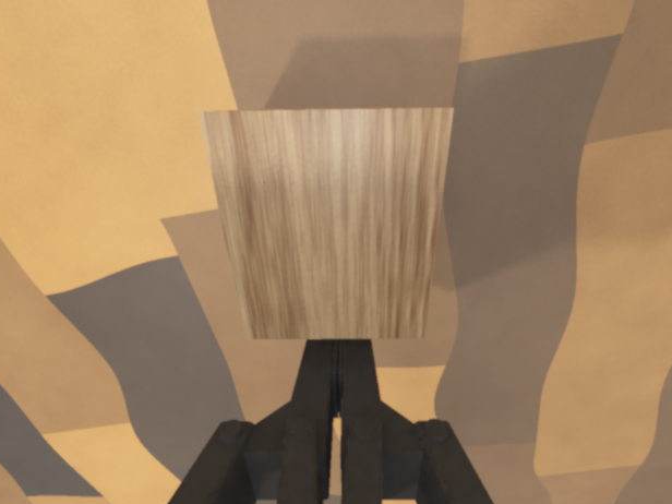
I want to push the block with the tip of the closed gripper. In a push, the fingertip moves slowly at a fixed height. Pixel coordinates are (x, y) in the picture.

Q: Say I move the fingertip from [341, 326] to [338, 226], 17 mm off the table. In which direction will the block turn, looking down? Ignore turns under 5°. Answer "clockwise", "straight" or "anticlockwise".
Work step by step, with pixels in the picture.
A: In the picture, it goes mostly up.
The center of mass is at [335, 211]. Projected to the push's height, it's at [336, 203].
The push's line passes through the center of mass.
Pushing up, through the center of mass, slides it with almost no turn.
Answer: straight
